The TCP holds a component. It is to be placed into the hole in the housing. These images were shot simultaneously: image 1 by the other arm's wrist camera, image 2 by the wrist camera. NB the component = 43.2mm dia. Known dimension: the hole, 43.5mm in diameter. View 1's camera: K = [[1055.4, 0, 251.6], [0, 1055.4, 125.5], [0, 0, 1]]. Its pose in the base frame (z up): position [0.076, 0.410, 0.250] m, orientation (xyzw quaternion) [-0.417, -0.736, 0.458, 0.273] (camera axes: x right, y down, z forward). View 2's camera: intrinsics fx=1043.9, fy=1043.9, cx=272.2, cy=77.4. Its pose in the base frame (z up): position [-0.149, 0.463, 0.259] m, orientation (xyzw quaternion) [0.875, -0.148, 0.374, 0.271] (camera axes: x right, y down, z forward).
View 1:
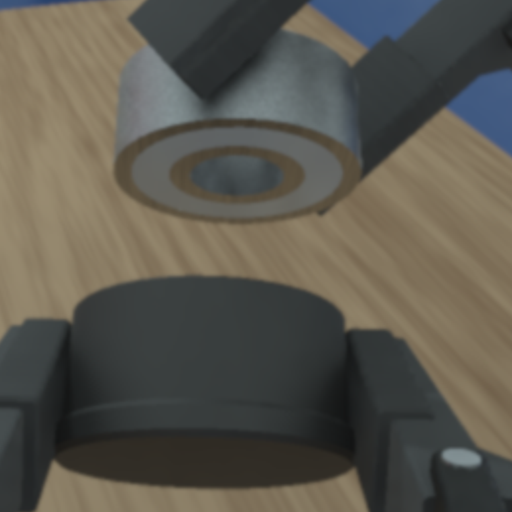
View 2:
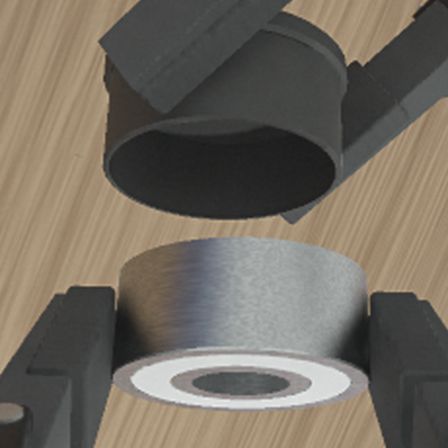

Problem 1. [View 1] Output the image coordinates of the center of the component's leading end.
[237, 176]
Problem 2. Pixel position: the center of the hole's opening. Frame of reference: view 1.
[209, 319]
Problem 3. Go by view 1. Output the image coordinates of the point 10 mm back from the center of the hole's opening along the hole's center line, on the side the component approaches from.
[211, 263]
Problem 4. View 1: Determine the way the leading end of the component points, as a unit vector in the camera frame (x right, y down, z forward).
[0.00, 0.88, -0.47]
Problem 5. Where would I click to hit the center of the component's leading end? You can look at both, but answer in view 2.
[243, 281]
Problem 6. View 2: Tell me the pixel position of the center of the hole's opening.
[222, 174]
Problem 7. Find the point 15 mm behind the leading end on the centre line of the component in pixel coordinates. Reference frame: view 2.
[241, 367]
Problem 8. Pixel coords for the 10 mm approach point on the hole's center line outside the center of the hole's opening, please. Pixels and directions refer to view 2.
[221, 222]
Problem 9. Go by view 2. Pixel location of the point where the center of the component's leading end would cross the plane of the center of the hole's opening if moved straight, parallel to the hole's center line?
[245, 159]
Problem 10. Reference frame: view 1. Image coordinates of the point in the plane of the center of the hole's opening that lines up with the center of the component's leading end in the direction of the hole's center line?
[233, 308]
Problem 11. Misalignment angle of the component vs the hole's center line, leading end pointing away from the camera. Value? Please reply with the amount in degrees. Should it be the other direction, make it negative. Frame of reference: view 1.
0
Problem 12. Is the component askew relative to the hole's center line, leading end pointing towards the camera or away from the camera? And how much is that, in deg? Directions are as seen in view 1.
0°
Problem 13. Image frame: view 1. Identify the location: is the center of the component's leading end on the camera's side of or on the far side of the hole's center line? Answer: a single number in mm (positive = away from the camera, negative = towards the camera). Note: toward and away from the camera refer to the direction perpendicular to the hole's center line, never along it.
-6.7
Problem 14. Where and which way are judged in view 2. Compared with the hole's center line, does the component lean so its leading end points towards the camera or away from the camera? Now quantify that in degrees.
Towards, 1°
